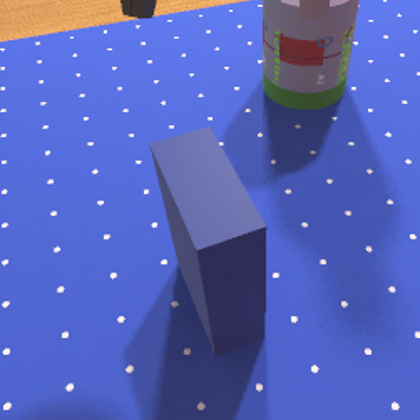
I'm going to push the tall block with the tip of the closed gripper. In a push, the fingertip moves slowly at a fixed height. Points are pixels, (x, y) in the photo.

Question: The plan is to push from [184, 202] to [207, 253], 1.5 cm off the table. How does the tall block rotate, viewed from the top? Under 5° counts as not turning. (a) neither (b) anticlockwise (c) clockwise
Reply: a
